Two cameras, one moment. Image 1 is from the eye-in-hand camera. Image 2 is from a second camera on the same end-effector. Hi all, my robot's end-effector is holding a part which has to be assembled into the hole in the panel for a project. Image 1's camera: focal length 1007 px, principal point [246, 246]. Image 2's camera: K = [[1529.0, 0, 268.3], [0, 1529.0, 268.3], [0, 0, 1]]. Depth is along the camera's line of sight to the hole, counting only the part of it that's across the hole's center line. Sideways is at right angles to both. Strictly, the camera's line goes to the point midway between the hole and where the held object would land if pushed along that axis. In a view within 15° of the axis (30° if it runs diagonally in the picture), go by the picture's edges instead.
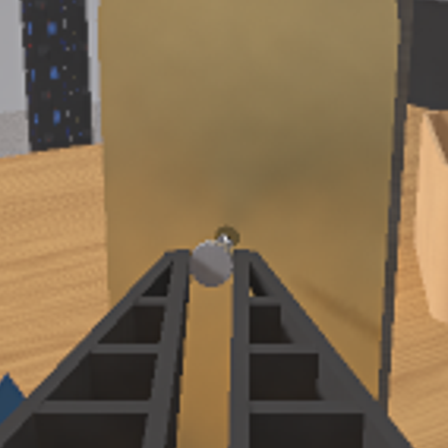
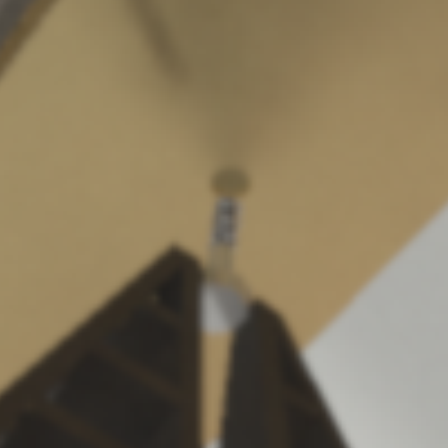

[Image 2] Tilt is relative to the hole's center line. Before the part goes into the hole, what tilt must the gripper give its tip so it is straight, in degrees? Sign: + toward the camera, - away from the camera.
-6°

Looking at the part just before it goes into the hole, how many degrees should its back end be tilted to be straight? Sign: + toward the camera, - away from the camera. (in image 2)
+6°

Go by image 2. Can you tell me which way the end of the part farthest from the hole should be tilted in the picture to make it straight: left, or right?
Right
